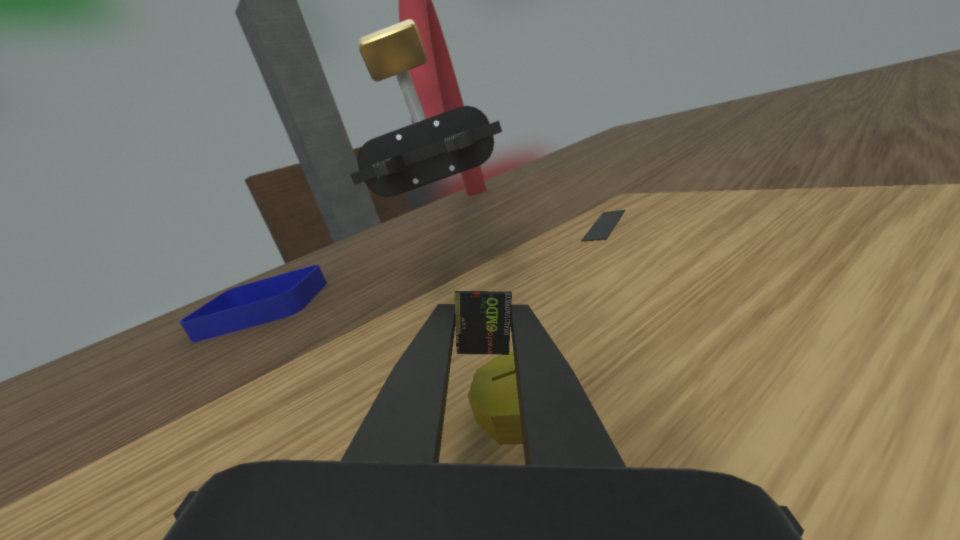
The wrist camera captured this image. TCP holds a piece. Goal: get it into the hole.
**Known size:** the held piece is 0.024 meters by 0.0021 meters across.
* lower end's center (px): [482, 353]
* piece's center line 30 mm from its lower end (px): [483, 296]
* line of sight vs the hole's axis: 54 degrees
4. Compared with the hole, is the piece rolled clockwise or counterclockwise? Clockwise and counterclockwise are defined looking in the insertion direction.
clockwise
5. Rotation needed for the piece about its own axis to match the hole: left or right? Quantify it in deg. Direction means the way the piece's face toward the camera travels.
right, 13 degrees
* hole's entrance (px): [516, 370]
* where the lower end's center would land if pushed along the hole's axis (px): [489, 375]
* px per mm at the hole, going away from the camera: 1.3
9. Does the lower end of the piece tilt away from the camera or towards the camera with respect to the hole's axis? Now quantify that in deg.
away, 7 degrees
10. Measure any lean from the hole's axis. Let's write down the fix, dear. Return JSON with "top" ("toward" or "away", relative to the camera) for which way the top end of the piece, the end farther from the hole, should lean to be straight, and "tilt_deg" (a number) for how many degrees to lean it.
{"top": "away", "tilt_deg": 7}
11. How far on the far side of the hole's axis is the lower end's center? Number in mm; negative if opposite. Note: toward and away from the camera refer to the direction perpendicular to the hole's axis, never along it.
2.6
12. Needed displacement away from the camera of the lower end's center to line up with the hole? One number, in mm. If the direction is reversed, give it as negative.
-2.6
